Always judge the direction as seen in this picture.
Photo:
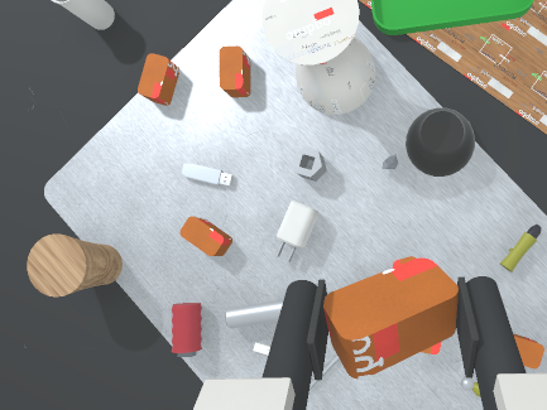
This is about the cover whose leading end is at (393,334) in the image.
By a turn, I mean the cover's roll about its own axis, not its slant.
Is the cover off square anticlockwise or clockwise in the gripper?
anticlockwise
